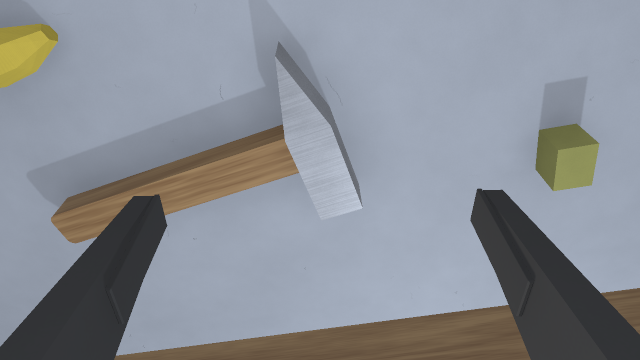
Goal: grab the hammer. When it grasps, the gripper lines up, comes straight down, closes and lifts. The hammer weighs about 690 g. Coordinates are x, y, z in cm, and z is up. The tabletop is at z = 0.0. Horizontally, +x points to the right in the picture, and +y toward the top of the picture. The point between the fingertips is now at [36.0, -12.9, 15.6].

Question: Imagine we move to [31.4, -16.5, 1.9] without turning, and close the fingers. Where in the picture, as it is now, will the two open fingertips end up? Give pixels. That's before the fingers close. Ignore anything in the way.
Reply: [164, 125] and [323, 122]

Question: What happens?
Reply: A finger hits the hammer on the way in.

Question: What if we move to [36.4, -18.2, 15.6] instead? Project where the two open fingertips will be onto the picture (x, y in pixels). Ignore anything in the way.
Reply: [201, 321] and [457, 316]

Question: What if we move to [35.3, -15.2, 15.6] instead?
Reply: [157, 263] and [442, 257]

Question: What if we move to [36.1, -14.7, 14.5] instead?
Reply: [186, 232] and [458, 228]
